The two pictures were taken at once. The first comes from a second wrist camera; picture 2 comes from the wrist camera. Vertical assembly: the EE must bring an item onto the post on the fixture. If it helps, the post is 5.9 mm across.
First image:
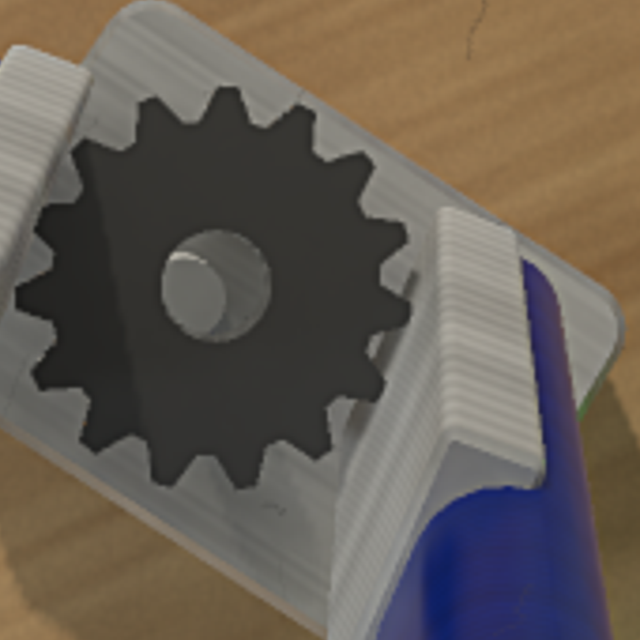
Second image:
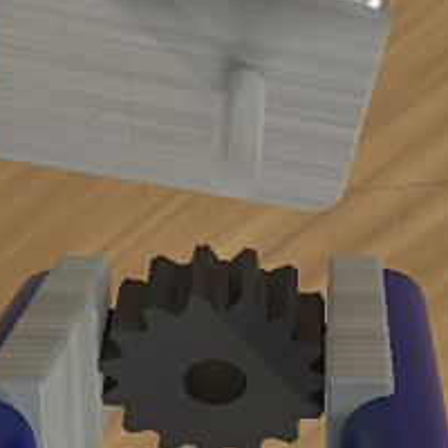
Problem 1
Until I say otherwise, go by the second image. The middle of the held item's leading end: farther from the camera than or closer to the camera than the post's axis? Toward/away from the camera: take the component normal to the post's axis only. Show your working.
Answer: Leading end at (219, 330), post at (234, 178)
Gap along the axis ≈ 22.7 mm
Pushed straight on, it lands at (233, 194)
Its miss has a component of 16.0 px farther from the camera
Scale that way ≈ 6.64 px/mm
Offset = 16.0 / 6.64 = 2.4 mm
=> farther
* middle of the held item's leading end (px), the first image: (212, 281)
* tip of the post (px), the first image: (184, 299)
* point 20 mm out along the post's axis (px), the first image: (194, 314)
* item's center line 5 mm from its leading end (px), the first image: (215, 284)
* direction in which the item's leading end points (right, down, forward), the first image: [-0.13, 0.16, 0.98]
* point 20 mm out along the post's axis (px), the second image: (222, 295)
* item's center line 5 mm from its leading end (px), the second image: (216, 365)
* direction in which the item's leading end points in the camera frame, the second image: [-0.01, -0.56, 0.83]
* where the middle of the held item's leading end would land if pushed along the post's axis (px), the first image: (199, 268)
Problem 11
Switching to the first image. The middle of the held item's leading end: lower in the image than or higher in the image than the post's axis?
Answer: higher
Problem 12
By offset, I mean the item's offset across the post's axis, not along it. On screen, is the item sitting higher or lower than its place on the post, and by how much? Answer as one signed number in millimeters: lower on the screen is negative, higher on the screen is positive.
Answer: +2.2 mm
